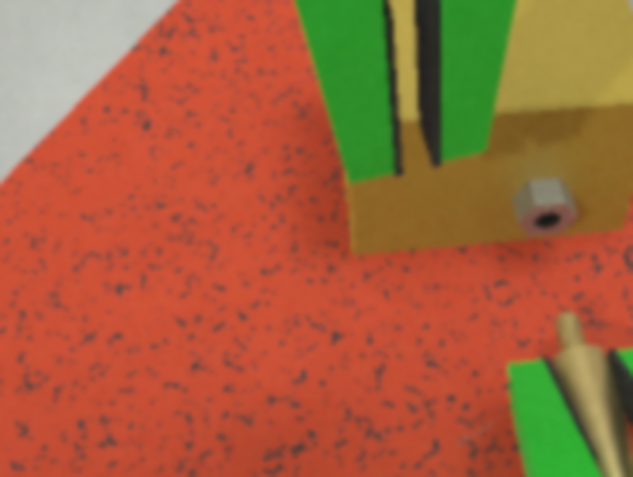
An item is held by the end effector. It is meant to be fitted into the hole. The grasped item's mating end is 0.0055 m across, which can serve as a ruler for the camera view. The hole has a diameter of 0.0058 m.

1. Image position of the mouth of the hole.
(547, 220)
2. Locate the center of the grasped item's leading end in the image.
(565, 317)
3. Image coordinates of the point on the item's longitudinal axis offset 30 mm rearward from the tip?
(601, 451)
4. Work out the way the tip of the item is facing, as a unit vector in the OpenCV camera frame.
[-0.14, -0.69, 0.71]
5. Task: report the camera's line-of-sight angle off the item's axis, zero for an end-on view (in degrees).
55°
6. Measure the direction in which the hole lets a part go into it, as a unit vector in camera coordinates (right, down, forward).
[-0.13, -0.77, 0.62]
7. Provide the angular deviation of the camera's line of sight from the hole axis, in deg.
57°
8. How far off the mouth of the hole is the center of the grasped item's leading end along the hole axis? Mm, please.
20.4 mm
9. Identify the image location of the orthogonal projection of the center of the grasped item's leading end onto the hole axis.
(567, 304)
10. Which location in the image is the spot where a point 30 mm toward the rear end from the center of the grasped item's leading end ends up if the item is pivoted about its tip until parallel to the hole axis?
(598, 460)
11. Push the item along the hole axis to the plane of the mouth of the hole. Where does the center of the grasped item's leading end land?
(545, 234)
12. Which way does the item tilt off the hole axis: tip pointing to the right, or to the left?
left
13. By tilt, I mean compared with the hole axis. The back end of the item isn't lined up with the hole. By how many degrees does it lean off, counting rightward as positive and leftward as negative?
+2°
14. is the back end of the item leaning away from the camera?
no
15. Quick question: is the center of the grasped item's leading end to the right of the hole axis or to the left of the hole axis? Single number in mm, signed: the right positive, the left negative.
-1.0
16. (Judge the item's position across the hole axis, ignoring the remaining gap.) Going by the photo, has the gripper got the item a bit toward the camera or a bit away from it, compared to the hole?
A bit away from the camera, 5.3 mm.
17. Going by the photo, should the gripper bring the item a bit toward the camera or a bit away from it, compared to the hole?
A bit toward the camera, 5.3 mm.
